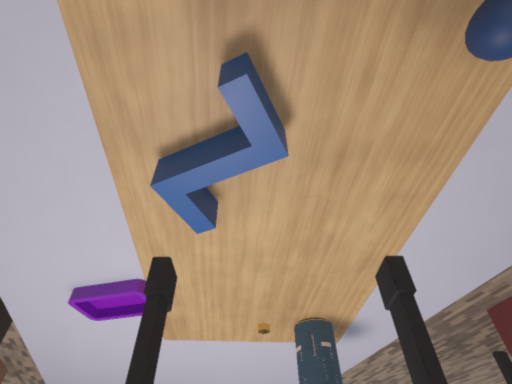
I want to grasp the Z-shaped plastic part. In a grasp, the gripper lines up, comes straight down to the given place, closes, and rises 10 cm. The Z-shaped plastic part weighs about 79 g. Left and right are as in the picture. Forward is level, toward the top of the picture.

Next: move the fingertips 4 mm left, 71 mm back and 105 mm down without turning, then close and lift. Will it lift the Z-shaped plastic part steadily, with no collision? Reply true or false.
false
